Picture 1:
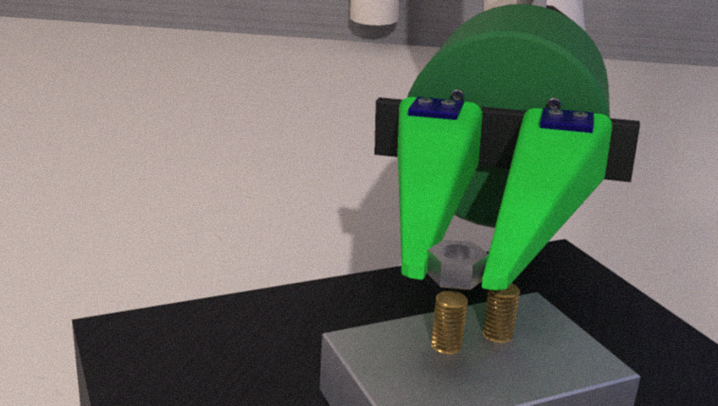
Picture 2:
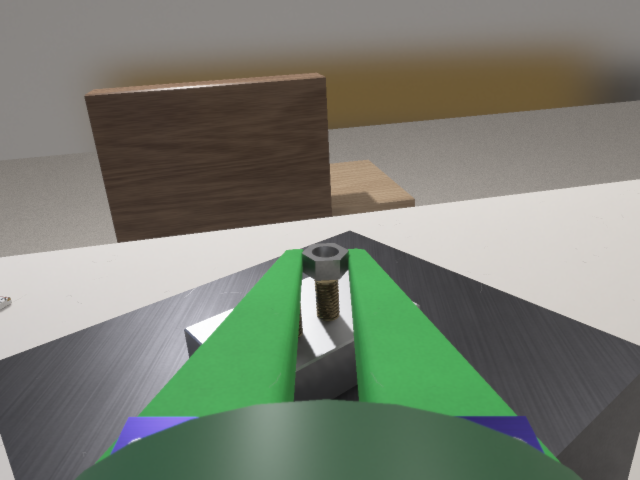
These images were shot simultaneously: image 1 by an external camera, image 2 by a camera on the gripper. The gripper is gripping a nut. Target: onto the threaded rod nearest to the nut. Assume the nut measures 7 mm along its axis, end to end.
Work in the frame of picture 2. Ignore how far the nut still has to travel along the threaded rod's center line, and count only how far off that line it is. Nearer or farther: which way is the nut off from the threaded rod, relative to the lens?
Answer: Nearer

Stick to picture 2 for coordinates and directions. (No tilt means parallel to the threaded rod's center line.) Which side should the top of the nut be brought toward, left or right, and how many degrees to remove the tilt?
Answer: Left, 2°

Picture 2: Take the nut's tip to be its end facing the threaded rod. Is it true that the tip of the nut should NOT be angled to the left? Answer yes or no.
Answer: yes

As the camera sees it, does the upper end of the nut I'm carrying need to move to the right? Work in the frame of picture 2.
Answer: No
